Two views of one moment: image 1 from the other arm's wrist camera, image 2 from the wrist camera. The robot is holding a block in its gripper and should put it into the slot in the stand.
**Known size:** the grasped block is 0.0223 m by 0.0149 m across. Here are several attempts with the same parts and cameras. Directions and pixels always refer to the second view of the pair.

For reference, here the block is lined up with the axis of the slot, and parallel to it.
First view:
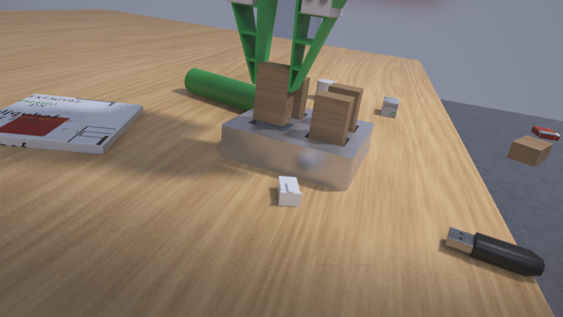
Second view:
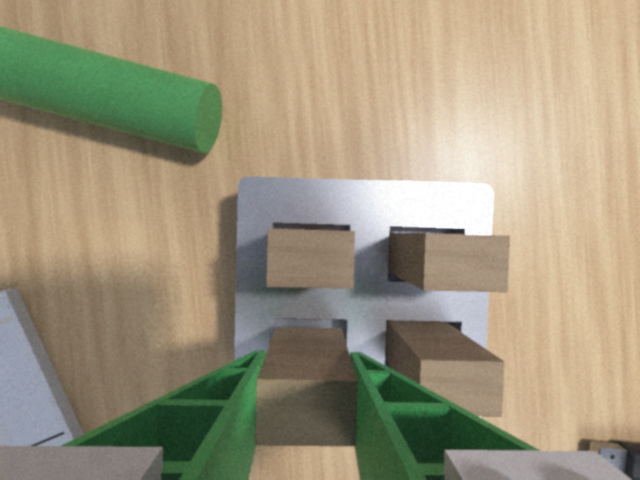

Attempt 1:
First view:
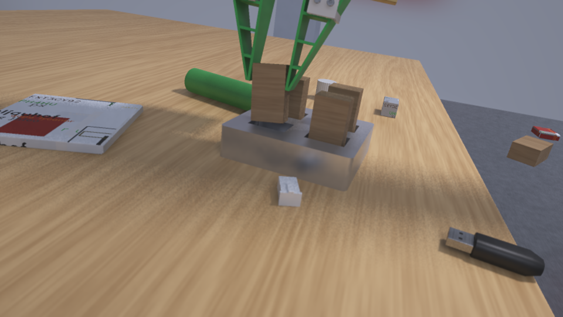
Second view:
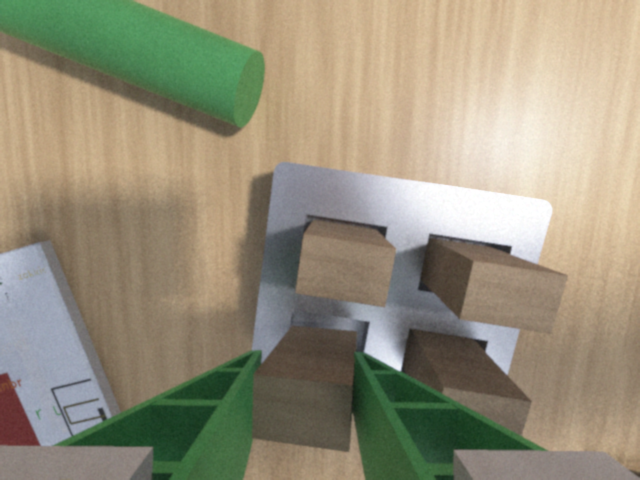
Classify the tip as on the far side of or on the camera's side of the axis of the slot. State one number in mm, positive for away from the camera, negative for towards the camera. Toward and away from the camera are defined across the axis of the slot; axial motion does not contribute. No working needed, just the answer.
2
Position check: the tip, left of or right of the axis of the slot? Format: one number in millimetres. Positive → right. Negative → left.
-1
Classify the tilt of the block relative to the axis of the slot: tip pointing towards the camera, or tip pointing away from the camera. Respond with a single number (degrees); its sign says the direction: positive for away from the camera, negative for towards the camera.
7.4
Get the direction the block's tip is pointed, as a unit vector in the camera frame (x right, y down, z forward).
[0.14, -0.02, 0.99]
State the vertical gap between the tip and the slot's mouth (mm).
3 mm

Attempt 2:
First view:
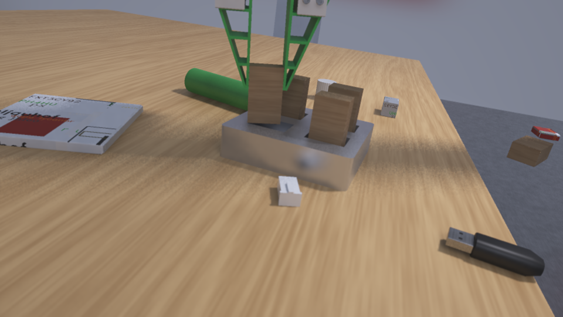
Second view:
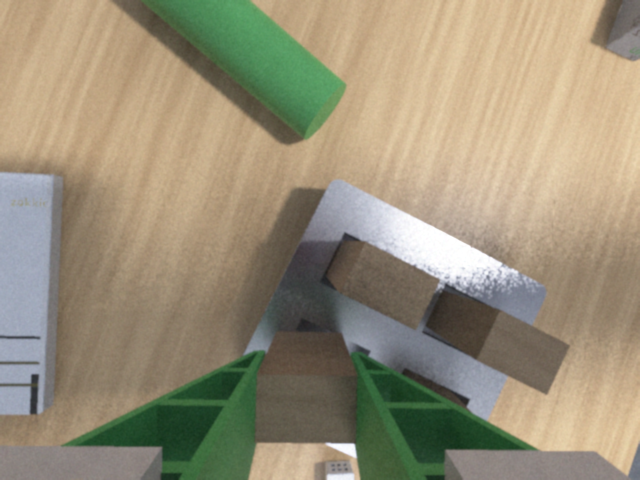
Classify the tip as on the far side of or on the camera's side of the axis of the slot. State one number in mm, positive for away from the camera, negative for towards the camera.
-4
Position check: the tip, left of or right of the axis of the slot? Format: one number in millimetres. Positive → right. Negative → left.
-5
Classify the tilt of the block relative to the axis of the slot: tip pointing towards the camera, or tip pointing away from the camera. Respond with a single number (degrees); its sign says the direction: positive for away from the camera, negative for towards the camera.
2.9
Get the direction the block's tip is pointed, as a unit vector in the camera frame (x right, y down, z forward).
[-0.02, 0.04, 1.00]
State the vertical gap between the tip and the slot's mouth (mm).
1 mm

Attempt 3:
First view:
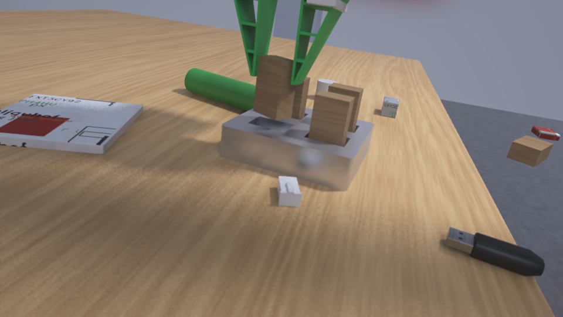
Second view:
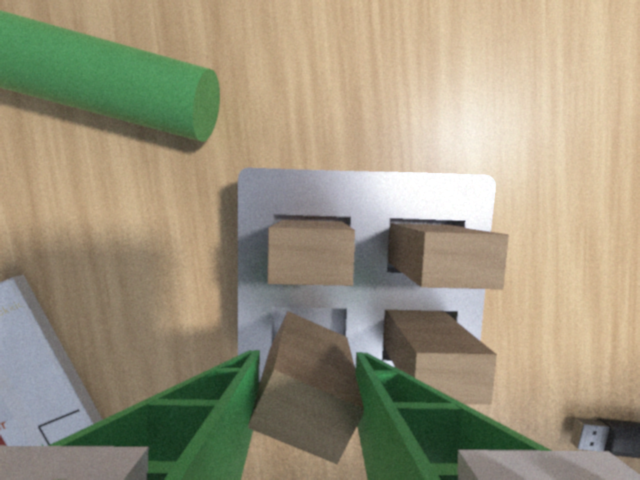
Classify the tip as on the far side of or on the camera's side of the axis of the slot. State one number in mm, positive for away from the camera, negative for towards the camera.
0
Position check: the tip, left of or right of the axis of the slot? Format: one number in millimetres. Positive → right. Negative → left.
0
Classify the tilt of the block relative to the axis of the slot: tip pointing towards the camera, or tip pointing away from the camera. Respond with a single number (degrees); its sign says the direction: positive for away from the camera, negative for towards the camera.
0.0
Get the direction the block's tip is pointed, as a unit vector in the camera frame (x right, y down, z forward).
[-0.02, -0.12, 0.99]
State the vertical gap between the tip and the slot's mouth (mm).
7 mm

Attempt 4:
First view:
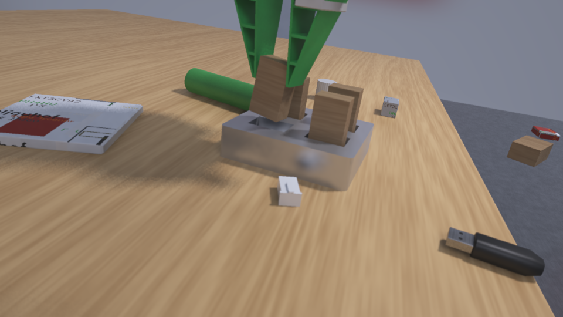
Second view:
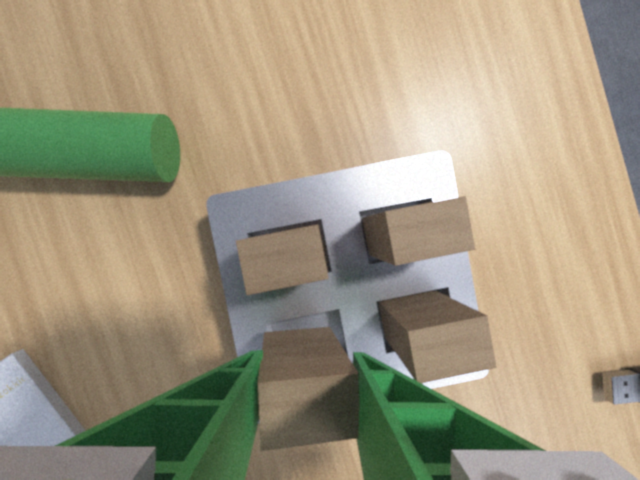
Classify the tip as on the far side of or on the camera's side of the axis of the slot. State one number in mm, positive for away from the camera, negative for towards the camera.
1
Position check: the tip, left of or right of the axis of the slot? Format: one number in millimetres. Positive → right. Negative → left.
-3
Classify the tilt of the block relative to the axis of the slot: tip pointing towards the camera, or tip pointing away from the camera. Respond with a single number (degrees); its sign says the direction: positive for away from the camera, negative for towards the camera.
1.8
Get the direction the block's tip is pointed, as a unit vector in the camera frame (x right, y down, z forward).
[-0.14, 0.00, 0.99]
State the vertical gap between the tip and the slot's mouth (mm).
6 mm
